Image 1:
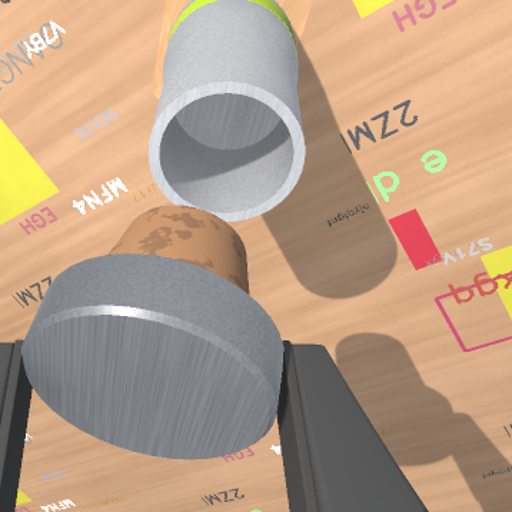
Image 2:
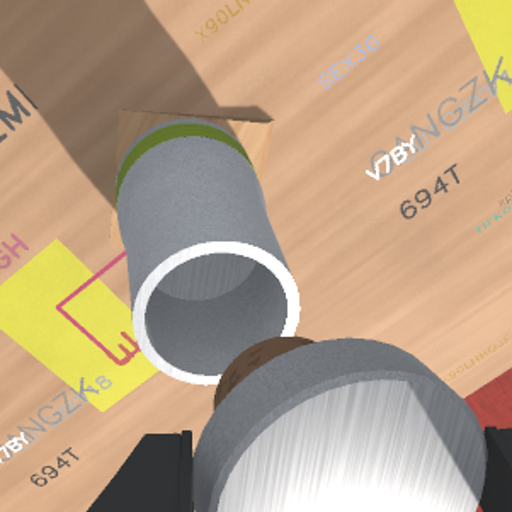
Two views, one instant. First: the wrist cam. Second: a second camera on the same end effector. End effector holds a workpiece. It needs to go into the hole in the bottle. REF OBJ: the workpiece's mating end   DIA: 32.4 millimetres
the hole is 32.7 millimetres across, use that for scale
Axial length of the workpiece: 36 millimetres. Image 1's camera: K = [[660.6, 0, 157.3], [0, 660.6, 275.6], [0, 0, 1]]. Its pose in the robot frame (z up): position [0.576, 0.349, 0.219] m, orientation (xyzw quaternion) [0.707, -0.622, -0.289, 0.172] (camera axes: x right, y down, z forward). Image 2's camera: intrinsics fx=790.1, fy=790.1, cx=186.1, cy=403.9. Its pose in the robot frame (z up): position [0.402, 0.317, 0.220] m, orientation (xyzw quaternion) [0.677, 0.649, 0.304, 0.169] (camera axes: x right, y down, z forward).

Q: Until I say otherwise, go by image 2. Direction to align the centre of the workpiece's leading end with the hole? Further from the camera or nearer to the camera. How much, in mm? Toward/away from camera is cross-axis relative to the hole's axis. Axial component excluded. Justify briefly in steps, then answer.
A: Image 2: leading end at (278, 397), hole at (216, 317)
Image 1: leading end at (185, 251), hole at (225, 156)
Let g be the gap along the axis, d the offset away from image 2's camera, and s the offset to the right in image 2
s ≈ 7.9 mm
In image 2 it looks 17.5 mm out along the axis: 0.55 g + 0.83 d - 0.03 s = 17.5
In image 1 it looks 19.7 mm out along the axis: 0.48 g - 0.86 d + 0.19 s = 19.7
Solving: g = 34.8 mm, d = -1.7 mm
Answer: Further, 1.7 mm

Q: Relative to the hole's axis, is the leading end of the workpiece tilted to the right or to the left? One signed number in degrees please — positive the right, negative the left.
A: -9

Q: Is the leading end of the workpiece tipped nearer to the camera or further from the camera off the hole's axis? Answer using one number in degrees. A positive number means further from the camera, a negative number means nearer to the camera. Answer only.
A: 7
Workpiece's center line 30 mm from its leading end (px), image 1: (151, 369)
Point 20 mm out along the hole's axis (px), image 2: (229, 369)
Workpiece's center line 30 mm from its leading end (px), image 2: (339, 486)
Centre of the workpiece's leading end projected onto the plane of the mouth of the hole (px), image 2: (248, 301)
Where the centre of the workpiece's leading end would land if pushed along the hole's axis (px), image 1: (195, 168)

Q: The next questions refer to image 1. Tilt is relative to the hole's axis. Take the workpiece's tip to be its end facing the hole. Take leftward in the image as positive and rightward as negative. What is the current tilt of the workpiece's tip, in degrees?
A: -7°

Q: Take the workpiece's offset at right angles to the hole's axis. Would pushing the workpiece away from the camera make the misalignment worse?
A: Yes

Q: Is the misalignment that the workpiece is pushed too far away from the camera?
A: Yes
